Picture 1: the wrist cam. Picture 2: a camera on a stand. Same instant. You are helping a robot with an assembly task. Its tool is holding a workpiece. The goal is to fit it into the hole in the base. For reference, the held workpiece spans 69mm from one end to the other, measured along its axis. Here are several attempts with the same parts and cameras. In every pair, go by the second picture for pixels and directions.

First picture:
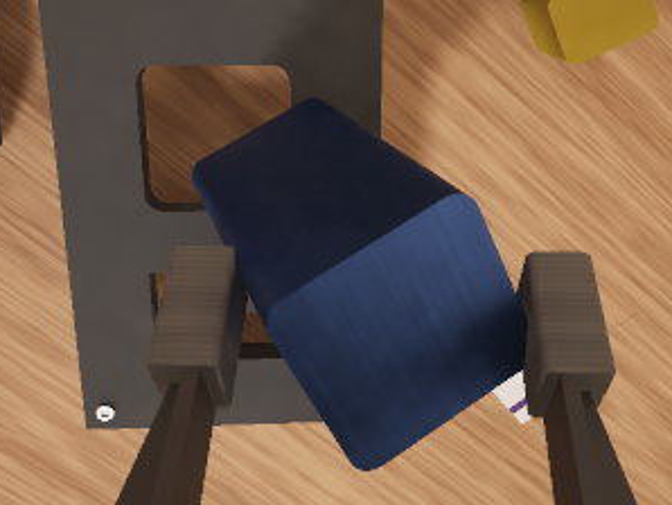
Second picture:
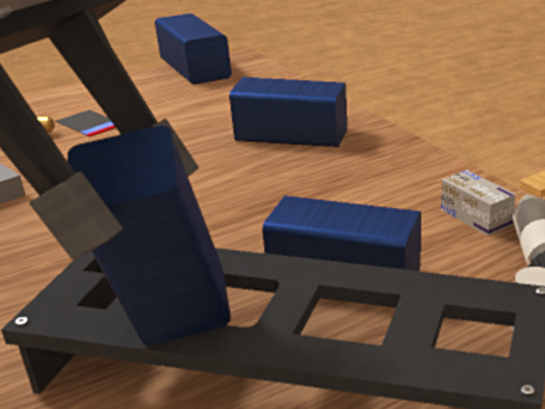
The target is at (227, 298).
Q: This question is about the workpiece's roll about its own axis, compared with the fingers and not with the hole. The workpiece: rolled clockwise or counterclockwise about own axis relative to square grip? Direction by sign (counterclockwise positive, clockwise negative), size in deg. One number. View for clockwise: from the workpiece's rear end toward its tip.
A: 26.2
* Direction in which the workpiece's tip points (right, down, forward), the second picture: [0.07, 0.64, 0.77]

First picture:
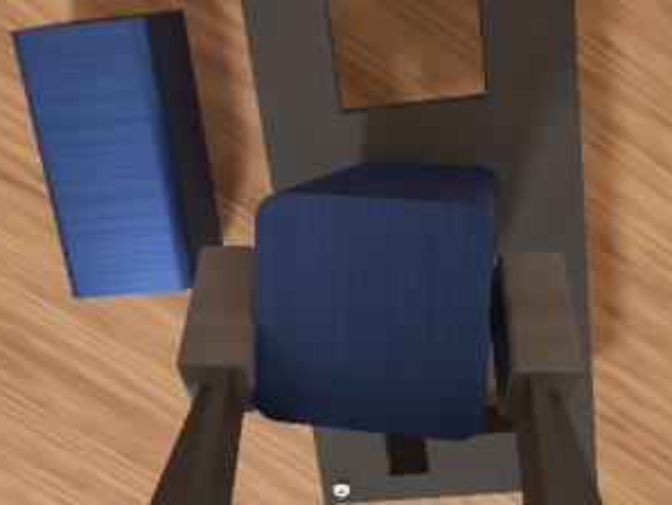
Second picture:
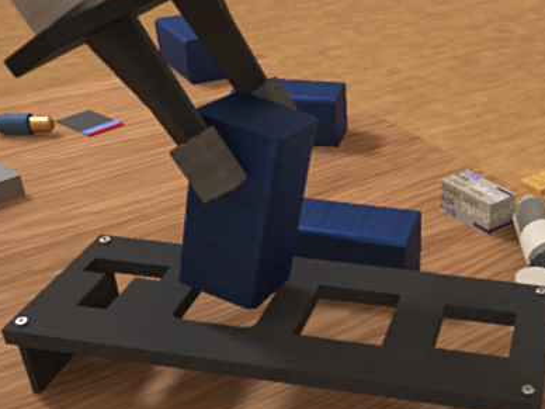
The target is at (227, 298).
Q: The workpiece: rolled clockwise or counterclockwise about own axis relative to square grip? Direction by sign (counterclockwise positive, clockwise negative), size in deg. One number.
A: -1.1
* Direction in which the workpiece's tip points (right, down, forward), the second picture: [-0.23, 0.84, 0.50]

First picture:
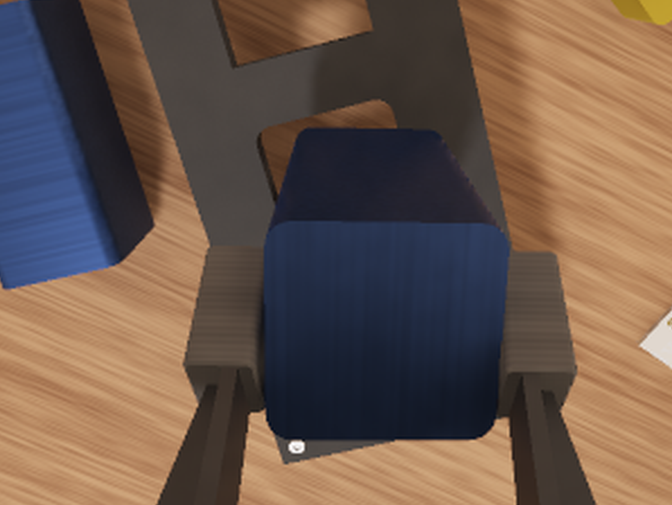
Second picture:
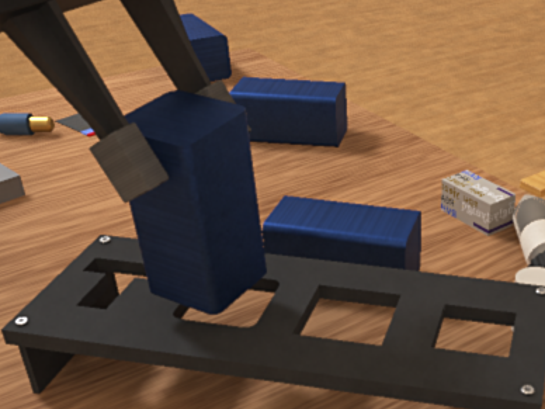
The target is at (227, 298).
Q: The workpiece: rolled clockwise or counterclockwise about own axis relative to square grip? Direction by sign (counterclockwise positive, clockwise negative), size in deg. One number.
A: -0.9
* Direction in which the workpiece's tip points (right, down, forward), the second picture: [0.00, 0.79, 0.61]

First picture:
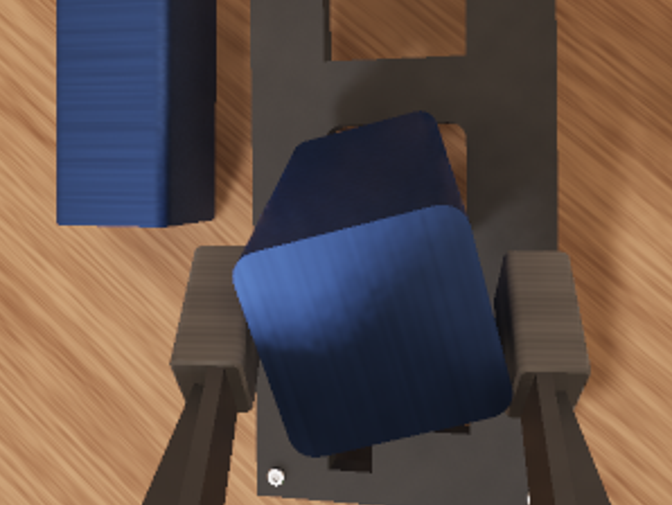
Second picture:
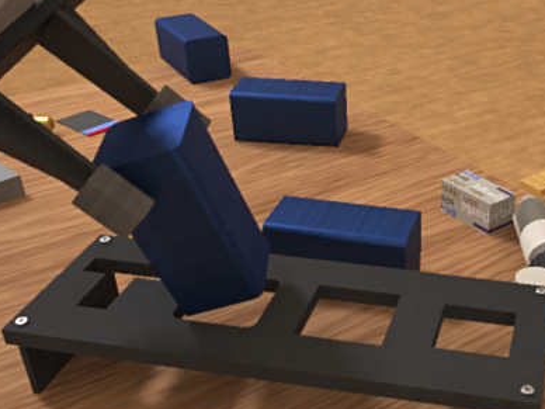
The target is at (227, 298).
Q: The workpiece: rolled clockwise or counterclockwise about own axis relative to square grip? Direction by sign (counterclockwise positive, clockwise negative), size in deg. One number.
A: 16.2
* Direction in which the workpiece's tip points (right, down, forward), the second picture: [0.28, 0.71, 0.64]
